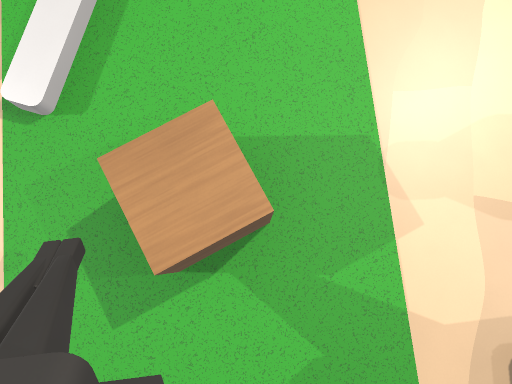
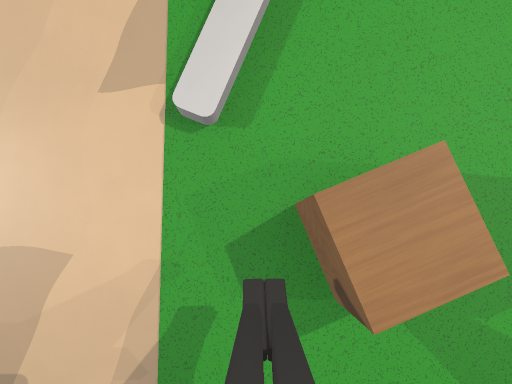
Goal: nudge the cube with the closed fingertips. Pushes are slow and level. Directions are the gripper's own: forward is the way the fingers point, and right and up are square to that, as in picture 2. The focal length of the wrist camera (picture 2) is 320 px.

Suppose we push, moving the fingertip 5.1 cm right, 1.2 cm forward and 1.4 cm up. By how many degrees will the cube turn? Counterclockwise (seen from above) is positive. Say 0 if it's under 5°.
0

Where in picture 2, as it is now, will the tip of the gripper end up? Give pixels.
(389, 236)

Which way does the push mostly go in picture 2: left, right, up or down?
right

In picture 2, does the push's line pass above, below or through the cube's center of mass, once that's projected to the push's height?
Through it
